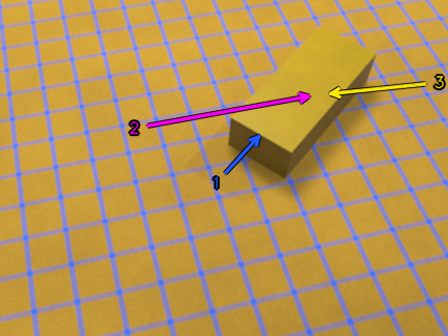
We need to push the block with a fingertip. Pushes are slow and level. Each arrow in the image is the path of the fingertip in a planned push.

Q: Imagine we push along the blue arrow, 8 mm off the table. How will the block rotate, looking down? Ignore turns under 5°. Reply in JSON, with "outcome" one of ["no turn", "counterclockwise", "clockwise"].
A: {"outcome": "no turn"}
